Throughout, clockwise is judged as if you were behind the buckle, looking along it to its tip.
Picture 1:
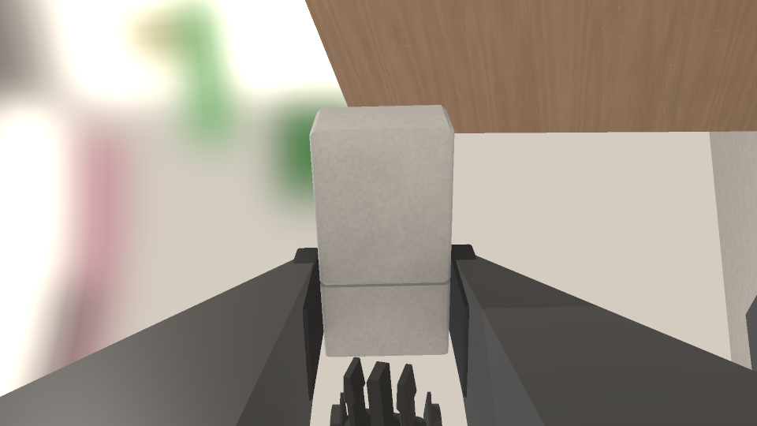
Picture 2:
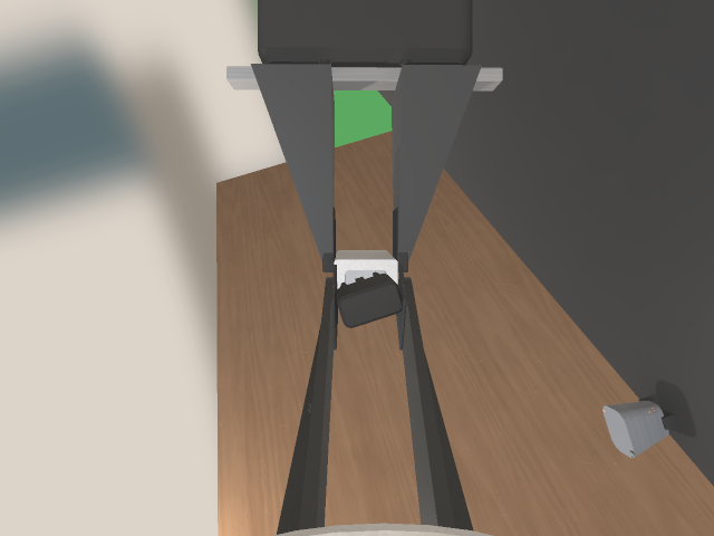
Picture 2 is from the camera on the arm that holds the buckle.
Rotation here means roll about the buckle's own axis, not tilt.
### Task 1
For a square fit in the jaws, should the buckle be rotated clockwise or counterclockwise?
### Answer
clockwise

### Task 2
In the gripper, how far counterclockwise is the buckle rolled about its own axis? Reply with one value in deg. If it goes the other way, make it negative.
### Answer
17.4
